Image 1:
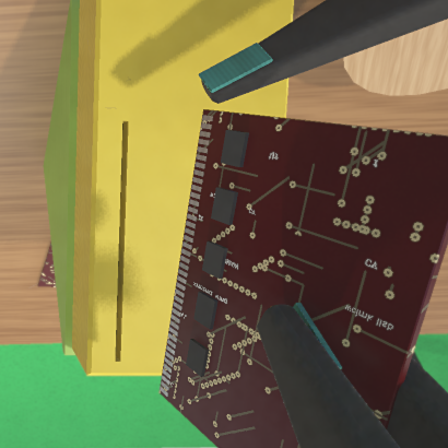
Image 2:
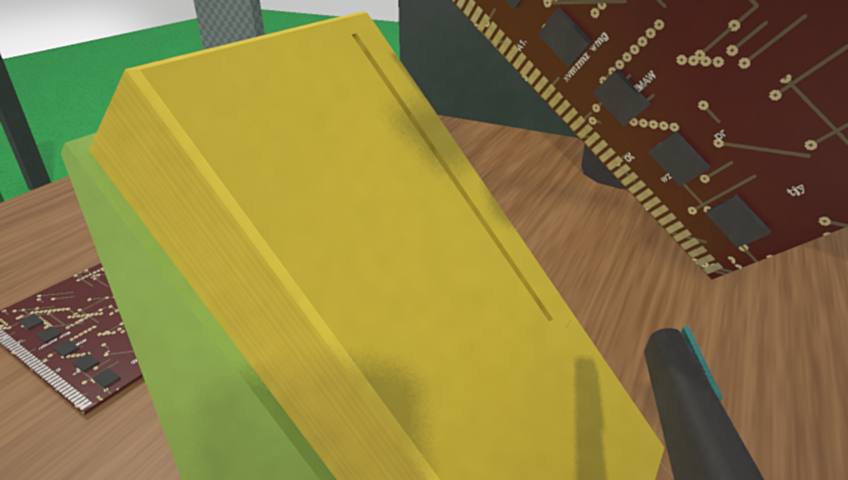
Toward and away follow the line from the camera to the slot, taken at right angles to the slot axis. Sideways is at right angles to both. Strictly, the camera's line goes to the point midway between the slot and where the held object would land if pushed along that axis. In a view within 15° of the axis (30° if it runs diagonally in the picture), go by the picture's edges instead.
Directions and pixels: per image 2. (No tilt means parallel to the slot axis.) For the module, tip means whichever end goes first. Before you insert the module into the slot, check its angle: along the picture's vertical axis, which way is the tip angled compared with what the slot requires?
Down
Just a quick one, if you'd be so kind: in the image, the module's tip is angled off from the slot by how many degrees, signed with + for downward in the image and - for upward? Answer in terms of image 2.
+10.0°
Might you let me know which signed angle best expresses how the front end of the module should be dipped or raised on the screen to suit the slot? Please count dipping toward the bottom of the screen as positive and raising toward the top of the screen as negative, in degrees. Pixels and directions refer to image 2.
-10.0°
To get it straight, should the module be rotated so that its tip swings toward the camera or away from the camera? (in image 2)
Toward the camera
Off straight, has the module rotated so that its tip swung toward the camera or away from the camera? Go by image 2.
Away from the camera
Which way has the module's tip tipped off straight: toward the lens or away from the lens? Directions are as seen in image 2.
Away from the lens, by 17.8°.
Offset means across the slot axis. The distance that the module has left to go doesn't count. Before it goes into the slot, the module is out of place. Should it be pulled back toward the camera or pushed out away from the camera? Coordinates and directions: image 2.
Pushed out
